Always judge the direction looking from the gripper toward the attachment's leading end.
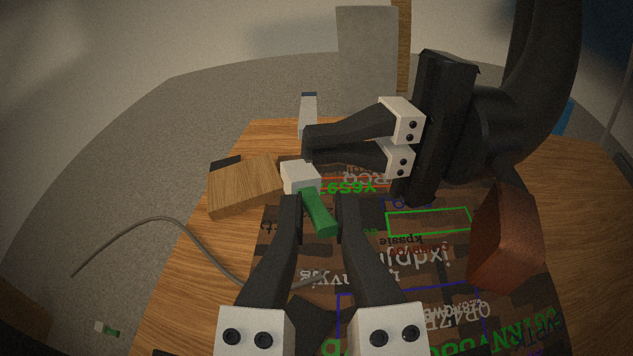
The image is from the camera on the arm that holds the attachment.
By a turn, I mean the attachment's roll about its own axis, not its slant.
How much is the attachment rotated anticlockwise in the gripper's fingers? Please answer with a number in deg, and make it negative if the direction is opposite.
-6
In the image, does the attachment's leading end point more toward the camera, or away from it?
Away
